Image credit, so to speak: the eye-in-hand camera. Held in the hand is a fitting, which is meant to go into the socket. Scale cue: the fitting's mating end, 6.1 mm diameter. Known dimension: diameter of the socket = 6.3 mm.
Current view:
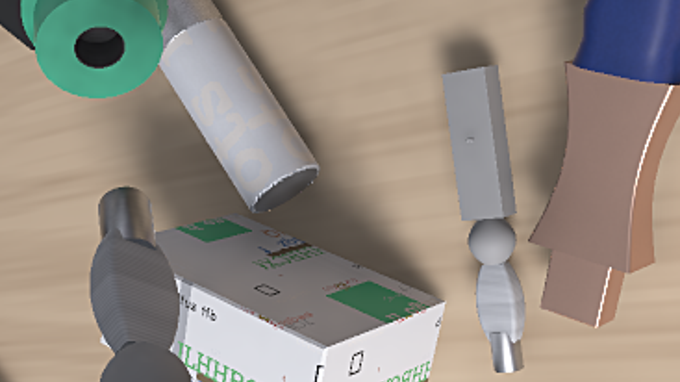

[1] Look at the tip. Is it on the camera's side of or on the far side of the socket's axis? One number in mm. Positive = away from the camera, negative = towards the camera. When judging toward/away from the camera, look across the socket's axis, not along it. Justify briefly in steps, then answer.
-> Tip at (124, 205), socket at (99, 47)
Gap along the axis ≈ 28.4 mm
Pushed straight in, it lands at (104, 52)
Its miss has a component of 5.5 px away from the camera
Scale that way ≈ 6.33 px/mm
Offset = 5.5 / 6.33 = 0.9 mm
Answer: 0.9
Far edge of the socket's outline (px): (102, 67)
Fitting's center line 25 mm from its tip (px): (144, 375)
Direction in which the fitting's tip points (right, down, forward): [-0.12, -0.76, 0.64]
